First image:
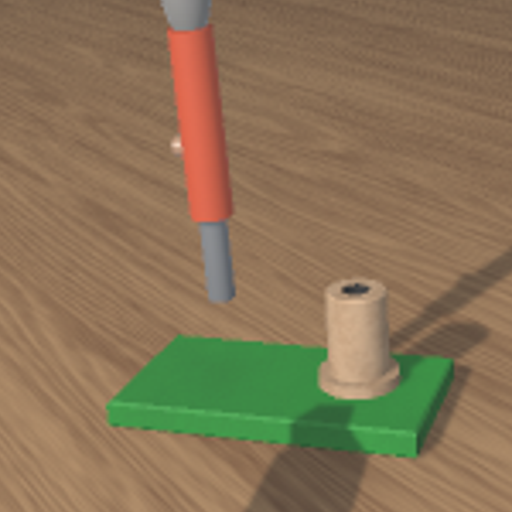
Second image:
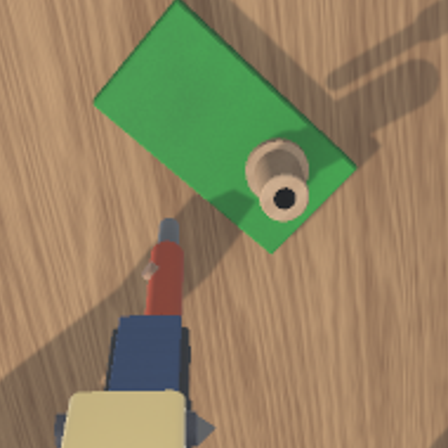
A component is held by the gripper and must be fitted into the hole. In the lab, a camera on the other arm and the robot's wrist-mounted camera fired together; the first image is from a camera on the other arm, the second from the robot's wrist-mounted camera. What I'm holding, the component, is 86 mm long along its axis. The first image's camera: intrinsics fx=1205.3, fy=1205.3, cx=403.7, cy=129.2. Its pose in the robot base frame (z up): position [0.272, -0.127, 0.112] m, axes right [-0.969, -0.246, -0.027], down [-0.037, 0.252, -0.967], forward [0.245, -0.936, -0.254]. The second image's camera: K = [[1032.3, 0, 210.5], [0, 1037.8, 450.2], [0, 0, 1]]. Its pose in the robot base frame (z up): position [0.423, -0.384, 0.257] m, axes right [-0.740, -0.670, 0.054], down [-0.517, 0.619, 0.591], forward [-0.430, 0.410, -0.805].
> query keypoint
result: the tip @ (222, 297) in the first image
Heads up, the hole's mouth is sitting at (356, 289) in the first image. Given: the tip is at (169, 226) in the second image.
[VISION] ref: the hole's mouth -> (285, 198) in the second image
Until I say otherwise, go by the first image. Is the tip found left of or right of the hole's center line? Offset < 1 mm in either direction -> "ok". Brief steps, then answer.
Tip at (222, 297), hole at (356, 289)
Gap along the axis ≈ 5.8 mm
Pushed straight in, it lands at (224, 328)
Its miss has a component of 133.5 px left
Scale that way ≈ 5.46 px/mm
Offset = 133.5 / 5.46 = 24.5 mm
Answer: Left
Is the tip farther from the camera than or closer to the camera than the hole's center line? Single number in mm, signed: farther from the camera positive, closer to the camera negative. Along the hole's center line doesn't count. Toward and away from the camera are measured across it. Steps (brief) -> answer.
The first image: tip at (222, 297), hole at (356, 289)
The second image: tip at (169, 226), hole at (285, 198)
Let g be the gap along the axis, d the offset away from the first image's camera, and s the offset to the right in the first image
s ≈ -24.4 mm
In the first image it looks -0.3 mm out along the axis: 0.93 g + 0.38 d + 0.02 s = -0.3
In the second image it looks -1.8 mm out along the axis: 0.4 g - 0.71 d + 0.57 s = -1.8
Solving: g = 5.8 mm, d = -13.8 mm
Answer: -13.8
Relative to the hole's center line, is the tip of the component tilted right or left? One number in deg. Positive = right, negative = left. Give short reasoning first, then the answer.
Tip at (222, 297)
50 mm back along its center line: (188, 18)
If it were straight, that would be at (202, 16)
The difference has a component of 13.4 px left
At about 6.12 px/mm, that's 13.4 / 6.12 = 2.2 mm
Its tail end leans asin(2.2 / 50) = 3° that way, so its tip points right
Answer: 3
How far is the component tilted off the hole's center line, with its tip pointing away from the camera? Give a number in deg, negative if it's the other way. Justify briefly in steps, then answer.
If it were straight, the component would be seen about 68° from end-on
It's seen about 67° from end-on
Its tail end leans 68 - 67 = 1° closer to the camera, so its tip points farther from the camera
Answer: 1
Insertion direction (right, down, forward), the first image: [0.03, 0.97, 0.25]
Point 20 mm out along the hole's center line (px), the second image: (295, 234)
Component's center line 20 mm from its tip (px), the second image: (166, 265)
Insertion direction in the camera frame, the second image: [-0.05, -0.59, 0.80]
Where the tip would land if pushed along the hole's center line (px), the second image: (168, 216)
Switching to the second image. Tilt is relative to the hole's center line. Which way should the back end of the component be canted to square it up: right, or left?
It should be canted right.
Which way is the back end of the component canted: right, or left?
It's canted left.
